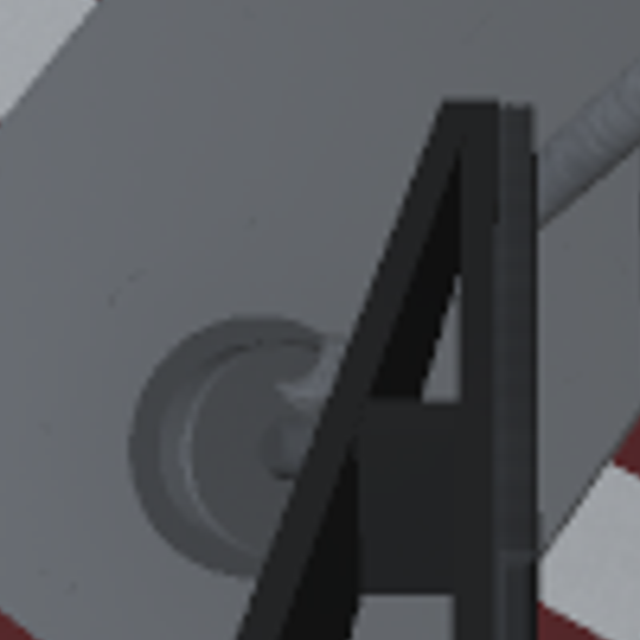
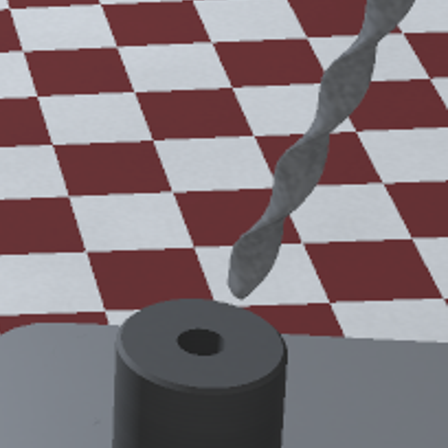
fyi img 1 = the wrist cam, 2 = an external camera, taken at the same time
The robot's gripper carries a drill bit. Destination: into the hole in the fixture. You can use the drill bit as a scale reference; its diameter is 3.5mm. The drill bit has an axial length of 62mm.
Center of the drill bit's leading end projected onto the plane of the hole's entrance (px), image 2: (234, 331)
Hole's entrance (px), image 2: (201, 342)
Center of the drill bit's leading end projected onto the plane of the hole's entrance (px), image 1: (291, 396)
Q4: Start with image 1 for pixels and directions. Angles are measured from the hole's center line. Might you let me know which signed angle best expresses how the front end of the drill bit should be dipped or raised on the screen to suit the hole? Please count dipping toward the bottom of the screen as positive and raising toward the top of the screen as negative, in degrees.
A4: -17°
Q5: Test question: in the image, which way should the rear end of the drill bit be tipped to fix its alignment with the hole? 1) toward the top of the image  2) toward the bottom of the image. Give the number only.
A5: 2
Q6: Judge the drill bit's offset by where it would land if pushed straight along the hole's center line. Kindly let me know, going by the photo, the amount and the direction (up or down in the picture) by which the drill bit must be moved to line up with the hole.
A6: Down, 3 mm
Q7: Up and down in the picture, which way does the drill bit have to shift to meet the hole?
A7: Down
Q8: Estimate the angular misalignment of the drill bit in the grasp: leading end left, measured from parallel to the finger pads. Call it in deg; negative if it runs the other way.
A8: 23
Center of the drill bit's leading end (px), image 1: (301, 396)
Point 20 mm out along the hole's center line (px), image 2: (211, 137)
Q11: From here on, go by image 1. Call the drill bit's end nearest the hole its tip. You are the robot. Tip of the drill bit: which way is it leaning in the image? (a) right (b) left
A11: b
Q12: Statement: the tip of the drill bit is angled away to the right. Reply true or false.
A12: false
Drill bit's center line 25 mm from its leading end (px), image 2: (365, 44)
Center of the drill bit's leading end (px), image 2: (236, 287)
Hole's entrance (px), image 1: (288, 449)
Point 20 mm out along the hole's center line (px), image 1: (334, 454)
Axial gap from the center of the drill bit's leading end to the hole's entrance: 4 mm
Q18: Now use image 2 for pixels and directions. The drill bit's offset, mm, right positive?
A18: 3 mm
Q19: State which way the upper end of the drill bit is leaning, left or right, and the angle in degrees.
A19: Right, 20 degrees
